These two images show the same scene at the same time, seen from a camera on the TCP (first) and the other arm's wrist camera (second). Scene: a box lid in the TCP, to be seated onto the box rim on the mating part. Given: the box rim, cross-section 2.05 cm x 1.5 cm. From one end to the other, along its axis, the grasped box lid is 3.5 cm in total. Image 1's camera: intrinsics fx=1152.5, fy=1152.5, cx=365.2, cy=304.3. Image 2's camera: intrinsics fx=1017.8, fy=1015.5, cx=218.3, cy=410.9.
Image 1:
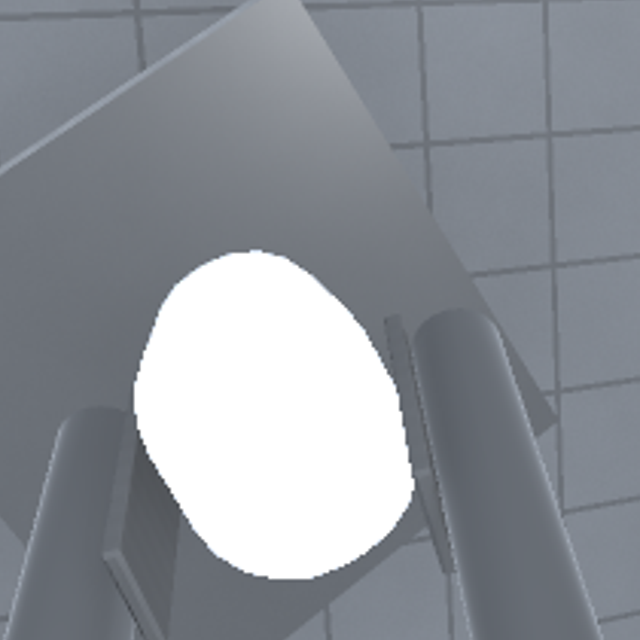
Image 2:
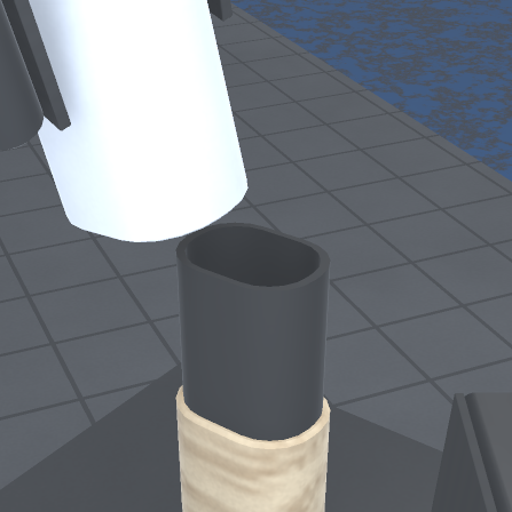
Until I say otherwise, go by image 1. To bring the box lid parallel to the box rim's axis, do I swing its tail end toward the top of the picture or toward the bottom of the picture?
Down
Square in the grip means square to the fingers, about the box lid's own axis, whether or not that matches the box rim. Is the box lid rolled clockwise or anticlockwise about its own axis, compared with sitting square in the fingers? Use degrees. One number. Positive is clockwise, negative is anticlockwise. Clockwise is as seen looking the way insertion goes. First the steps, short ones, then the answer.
Across its leading end, its midline runs from x=181, y=410 to x=339, y=320
Square in the fingers, that would run from x=173, y=391 to x=347, y=339
So it's rolled about 13° anticlockwise
Final answer: -13
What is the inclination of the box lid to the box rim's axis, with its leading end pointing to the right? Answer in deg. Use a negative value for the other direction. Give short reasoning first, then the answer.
Leading end at x=260, y=365
30 mm back along its center line: x=276, y=418
If it were straight, that would be at x=340, y=430
The difference has a component of 62.8 px to the left
At about 10.82 px/mm, that's 62.8 / 10.82 = 5.8 mm
Its tail end leans asin(5.8 / 30) = 11° that way, so its leading end points to the right
Final answer: +11
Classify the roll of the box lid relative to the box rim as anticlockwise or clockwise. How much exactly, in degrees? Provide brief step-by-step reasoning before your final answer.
Across its leading end, its midline runs from x=181, y=410 to x=339, y=320
Matched to the box rim, that would run from x=186, y=417 to x=334, y=313
So it's rolled about 5° clockwise
Final answer: 5° clockwise
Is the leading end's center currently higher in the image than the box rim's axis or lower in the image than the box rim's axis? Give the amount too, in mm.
12.7 mm higher
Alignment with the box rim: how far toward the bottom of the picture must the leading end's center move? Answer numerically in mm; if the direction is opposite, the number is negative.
+12.7
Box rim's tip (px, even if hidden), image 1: x=328, y=456
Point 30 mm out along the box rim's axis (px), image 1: x=419, y=539
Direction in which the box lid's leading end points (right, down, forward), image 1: [-0.13, -0.11, 0.99]
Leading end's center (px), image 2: x=156, y=199
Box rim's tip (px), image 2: x=252, y=254
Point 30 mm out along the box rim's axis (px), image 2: x=252, y=16
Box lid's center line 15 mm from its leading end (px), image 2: x=125, y=92
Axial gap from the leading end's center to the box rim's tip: 3.8 mm
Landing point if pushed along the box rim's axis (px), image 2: x=157, y=225
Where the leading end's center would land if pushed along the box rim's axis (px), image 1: x=253, y=358
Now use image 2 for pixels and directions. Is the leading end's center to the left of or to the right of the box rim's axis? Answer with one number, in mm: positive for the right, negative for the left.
-12.5
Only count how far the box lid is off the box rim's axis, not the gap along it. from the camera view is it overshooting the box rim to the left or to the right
to the left
